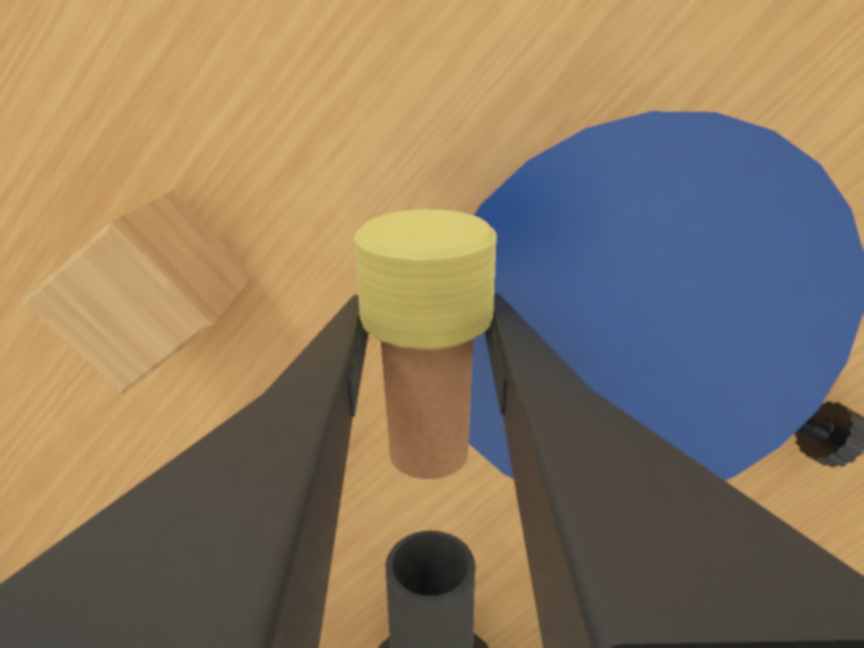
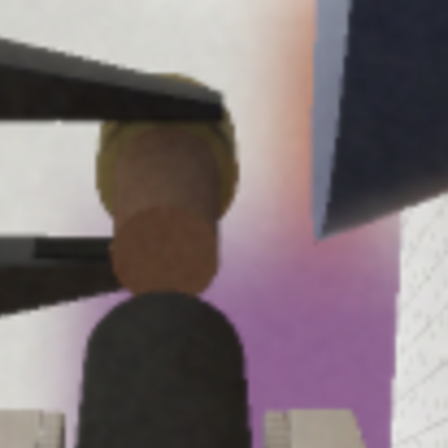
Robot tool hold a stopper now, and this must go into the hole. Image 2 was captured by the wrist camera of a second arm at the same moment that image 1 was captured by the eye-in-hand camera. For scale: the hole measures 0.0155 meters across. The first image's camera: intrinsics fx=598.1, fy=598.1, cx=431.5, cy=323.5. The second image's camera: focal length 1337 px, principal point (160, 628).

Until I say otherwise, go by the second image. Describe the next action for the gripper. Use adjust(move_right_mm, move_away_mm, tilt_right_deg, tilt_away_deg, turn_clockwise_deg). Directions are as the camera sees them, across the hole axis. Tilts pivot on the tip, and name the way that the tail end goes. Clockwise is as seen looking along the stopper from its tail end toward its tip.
adjust(-0.1, 0.0, 0, 0, 0)
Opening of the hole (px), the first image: (430, 563)
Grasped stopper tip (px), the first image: (428, 452)
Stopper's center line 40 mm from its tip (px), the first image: (425, 243)
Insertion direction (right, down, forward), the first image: [0.01, 0.89, 0.46]
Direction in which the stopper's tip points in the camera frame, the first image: [0.01, 0.89, 0.46]
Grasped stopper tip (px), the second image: (165, 256)
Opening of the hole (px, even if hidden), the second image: (164, 363)
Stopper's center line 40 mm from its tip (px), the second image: (167, 146)
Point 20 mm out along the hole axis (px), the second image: (164, 285)
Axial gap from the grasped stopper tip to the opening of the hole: 28.5 mm
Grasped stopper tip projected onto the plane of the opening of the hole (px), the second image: (165, 363)
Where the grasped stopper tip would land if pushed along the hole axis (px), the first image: (430, 562)
